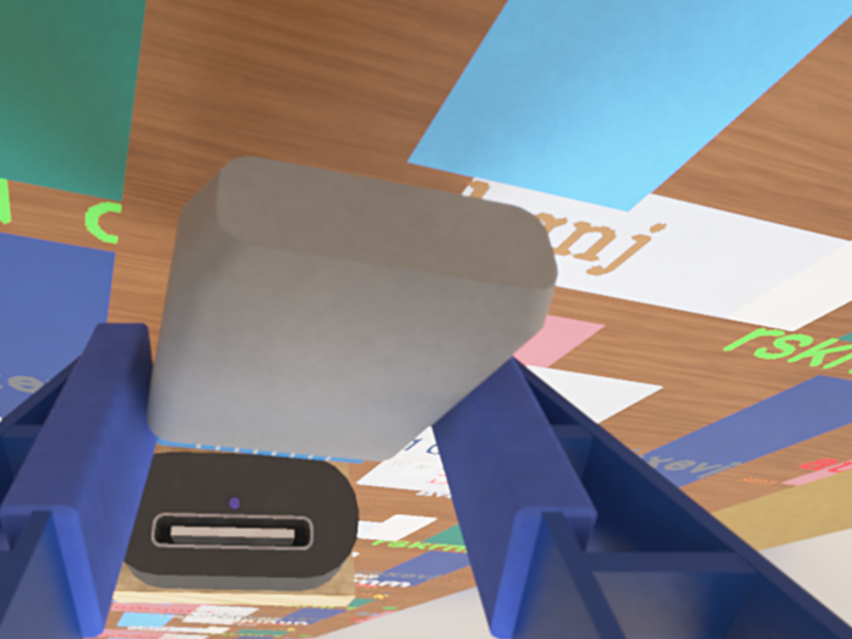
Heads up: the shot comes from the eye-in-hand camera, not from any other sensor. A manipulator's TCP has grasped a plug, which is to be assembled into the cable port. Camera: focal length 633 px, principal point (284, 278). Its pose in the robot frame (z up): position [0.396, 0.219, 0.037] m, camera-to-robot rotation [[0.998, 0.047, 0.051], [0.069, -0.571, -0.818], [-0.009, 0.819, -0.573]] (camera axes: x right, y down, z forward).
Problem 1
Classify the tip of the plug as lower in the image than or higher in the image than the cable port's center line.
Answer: higher

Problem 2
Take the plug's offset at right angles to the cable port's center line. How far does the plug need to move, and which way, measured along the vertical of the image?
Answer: 2 mm toward the bottom

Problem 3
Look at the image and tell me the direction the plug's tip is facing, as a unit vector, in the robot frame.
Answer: [-0.17, -0.99, 0.00]

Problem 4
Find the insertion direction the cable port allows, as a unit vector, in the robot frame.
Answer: [0.01, -1.00, 0.00]

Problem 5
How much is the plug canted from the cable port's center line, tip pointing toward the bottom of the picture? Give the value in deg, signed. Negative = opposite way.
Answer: 0

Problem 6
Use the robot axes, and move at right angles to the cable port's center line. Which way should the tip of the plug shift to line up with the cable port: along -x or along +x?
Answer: -x

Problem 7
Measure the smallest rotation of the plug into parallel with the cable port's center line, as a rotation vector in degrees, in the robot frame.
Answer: [0, 0, 10]

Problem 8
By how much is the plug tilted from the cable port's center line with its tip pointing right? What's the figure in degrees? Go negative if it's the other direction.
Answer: -10

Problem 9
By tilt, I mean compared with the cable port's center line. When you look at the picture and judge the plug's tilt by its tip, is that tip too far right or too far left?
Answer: The tip is too far left.
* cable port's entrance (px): (233, 531)
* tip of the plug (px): (263, 438)
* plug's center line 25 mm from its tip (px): (310, 360)
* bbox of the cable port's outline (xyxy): [154, 515, 310, 547]
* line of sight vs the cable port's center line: 13°
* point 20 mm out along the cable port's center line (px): (232, 503)
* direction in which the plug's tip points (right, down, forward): [-0.24, 0.55, 0.80]
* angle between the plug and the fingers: 63°
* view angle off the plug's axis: 23°

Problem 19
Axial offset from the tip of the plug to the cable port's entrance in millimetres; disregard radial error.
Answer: Can't tell exactly from nearly end-on: roughly 43 to 58 mm. A side view would help.
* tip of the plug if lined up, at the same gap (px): (230, 450)
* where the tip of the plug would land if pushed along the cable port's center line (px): (256, 521)
